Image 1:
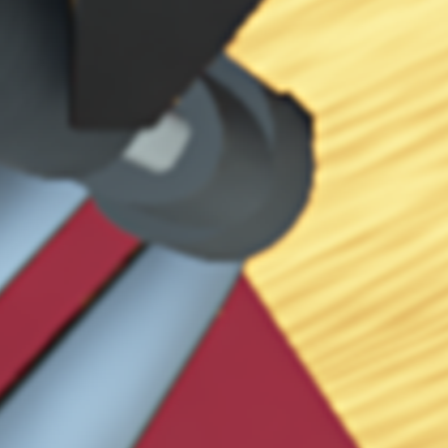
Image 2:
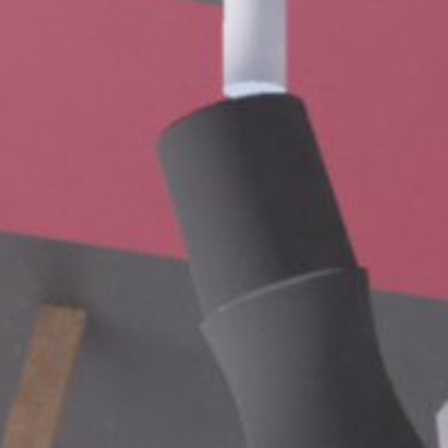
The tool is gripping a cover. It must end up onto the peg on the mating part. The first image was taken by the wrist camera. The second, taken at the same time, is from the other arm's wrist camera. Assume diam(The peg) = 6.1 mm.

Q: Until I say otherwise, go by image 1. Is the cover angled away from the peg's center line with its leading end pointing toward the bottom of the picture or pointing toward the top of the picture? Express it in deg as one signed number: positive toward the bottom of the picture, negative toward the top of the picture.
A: 9

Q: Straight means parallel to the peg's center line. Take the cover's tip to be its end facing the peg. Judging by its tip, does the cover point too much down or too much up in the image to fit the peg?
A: down

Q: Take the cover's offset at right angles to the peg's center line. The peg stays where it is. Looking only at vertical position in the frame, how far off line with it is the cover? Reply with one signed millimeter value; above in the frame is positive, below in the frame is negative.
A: -1.5 mm

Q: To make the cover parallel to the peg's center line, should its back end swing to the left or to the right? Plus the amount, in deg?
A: Right, 15 degrees

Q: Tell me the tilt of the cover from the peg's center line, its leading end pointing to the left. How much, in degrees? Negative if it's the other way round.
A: -15

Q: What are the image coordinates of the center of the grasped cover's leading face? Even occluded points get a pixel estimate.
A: x=226, y=169

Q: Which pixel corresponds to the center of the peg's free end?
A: x=201, y=149

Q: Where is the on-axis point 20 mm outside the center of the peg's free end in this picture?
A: x=210, y=161

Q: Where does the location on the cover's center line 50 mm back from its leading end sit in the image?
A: x=54, y=78

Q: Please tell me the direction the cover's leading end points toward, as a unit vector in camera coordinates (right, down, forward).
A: [0.28, -0.05, 0.96]

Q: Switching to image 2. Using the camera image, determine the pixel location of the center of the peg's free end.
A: x=254, y=91

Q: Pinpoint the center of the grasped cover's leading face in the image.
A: x=229, y=125

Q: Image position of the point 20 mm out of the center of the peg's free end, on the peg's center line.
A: x=251, y=293

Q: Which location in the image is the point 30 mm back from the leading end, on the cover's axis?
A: x=322, y=420

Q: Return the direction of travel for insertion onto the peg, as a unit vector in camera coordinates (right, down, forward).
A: [0.00, -0.98, 0.22]

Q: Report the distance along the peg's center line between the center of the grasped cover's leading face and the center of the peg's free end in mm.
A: 3.4 mm

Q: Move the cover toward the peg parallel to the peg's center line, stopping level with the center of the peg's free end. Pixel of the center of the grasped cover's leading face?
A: x=230, y=91

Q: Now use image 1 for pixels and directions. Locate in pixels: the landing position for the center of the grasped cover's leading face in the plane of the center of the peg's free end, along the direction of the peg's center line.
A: x=224, y=167
